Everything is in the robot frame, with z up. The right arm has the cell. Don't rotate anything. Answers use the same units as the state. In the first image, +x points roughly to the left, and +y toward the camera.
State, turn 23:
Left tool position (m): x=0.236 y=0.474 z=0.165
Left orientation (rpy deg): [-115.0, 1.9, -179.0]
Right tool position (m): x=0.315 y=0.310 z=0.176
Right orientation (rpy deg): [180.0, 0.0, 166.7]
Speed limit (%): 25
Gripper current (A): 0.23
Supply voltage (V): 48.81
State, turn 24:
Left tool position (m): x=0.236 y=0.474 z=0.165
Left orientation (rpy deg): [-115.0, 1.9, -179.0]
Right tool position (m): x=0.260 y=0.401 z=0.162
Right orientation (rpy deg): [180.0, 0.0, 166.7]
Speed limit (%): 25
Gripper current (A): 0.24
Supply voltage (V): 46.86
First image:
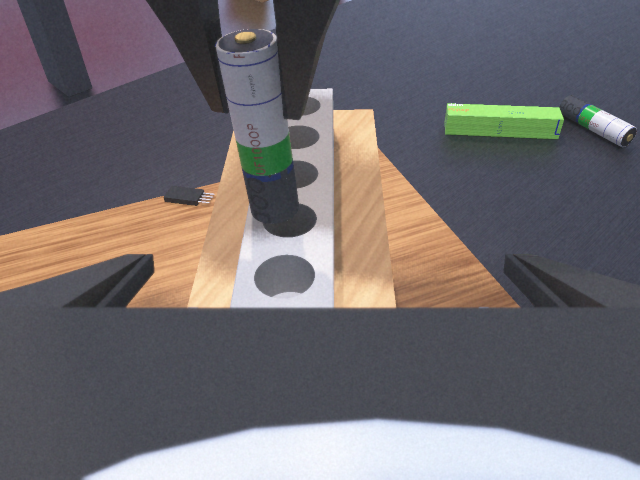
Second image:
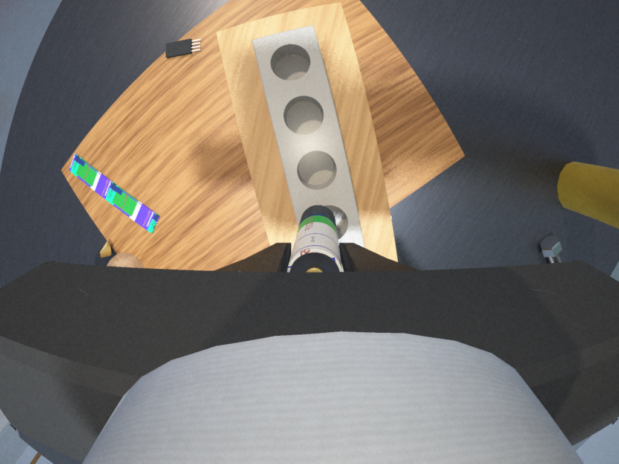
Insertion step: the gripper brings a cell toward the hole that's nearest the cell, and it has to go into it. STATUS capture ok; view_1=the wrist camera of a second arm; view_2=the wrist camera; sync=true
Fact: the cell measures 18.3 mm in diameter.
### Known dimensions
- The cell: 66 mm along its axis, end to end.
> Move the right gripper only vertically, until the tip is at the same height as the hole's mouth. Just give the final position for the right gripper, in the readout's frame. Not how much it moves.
x=0.260 y=0.401 z=0.159
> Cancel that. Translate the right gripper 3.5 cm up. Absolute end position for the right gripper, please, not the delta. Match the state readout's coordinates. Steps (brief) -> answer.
Now at x=0.260 y=0.401 z=0.162
Move by x=0.000 y=0.000 z=0.035
x: 0.260 + 0.000 = 0.260
y: 0.401 + 0.000 = 0.401
z: 0.162 + 0.035 = 0.197
=> x=0.260 y=0.401 z=0.197
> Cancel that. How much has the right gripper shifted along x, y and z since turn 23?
x=-0.055 y=0.091 z=-0.014
